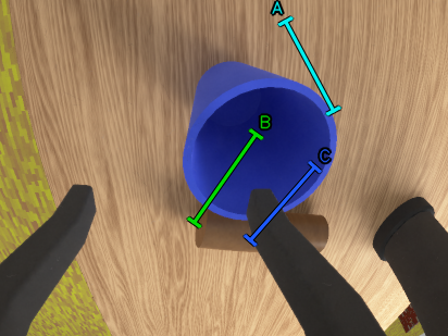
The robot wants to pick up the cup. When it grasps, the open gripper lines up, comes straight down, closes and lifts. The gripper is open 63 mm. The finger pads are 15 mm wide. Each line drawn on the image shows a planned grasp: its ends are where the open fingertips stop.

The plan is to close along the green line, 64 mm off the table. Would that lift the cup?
Yes
